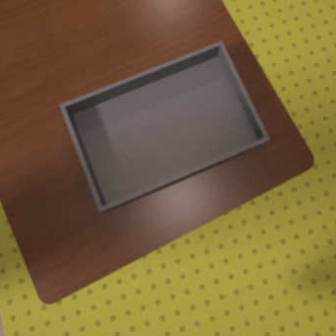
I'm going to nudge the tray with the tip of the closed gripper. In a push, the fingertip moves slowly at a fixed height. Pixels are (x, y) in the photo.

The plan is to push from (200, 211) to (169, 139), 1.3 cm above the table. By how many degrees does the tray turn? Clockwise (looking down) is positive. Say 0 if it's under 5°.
0
